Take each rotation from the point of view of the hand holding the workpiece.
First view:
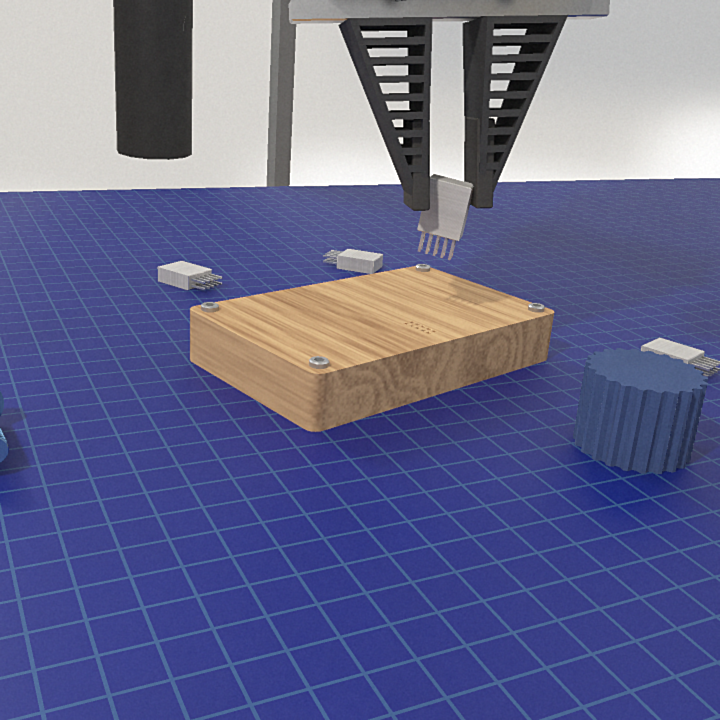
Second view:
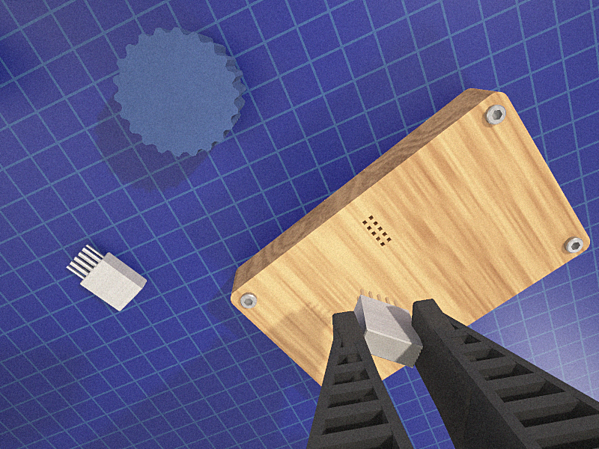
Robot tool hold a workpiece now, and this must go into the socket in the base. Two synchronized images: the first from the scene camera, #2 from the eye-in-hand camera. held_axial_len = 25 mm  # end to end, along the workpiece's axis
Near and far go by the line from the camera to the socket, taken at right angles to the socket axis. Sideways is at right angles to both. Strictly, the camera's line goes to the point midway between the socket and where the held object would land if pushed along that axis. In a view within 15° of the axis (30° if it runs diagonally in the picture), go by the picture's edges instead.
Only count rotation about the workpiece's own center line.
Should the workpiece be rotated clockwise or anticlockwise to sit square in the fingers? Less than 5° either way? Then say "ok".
Anticlockwise
